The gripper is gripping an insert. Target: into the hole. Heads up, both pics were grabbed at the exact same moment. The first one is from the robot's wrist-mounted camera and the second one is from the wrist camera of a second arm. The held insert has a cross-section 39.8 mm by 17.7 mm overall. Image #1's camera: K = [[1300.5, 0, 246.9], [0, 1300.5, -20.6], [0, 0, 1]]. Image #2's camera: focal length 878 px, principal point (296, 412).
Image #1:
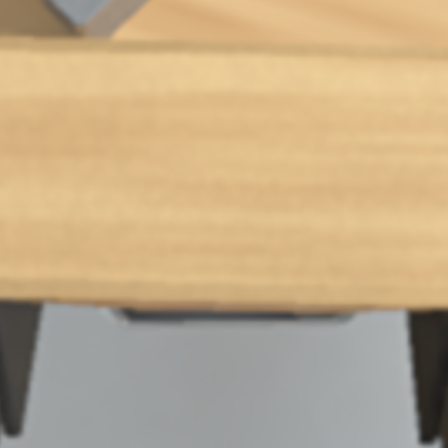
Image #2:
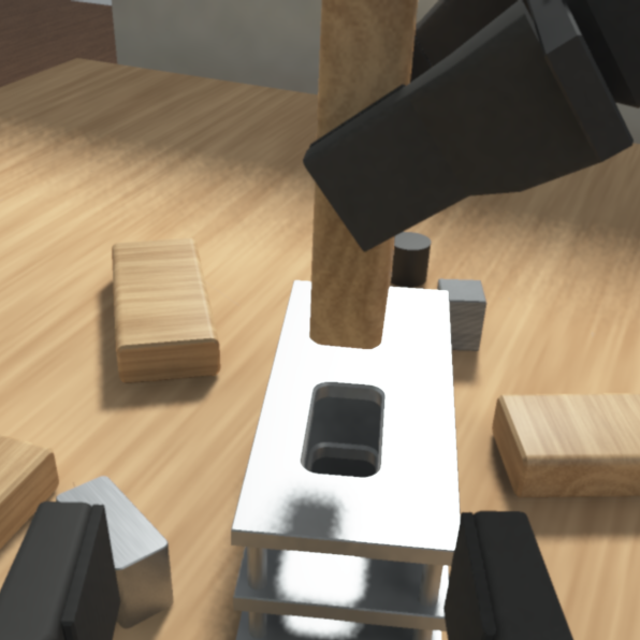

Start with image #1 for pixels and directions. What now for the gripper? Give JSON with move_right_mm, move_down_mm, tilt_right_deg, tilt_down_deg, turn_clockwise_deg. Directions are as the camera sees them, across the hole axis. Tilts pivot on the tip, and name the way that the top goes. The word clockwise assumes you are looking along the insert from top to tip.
{"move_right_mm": -0.1, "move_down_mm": 0.1, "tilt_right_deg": 0, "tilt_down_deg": 0, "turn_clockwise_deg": -2}
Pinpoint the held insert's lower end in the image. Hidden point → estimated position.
(229, 243)
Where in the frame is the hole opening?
(230, 258)
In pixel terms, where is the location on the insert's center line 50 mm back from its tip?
(224, 215)
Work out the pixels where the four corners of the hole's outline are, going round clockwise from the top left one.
(104, 199), (356, 196), (360, 319), (102, 322)
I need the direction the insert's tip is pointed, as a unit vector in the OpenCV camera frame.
[0.00, 0.25, 0.97]
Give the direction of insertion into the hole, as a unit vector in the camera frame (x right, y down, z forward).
[0.00, 0.26, 0.97]
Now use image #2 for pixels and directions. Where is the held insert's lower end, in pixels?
(351, 309)
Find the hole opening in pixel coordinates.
(344, 425)
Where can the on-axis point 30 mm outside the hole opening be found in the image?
(350, 333)
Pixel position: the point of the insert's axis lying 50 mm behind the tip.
(365, 112)
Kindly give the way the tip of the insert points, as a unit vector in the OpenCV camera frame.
[-0.02, 0.81, 0.59]
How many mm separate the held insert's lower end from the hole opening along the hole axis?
37.0 mm
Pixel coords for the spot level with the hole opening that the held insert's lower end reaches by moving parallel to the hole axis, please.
(344, 425)
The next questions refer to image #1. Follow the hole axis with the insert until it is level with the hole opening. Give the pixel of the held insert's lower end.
(231, 257)
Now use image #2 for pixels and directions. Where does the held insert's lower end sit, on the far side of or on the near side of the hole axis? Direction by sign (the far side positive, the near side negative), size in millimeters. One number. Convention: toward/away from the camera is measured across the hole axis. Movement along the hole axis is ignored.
0.1
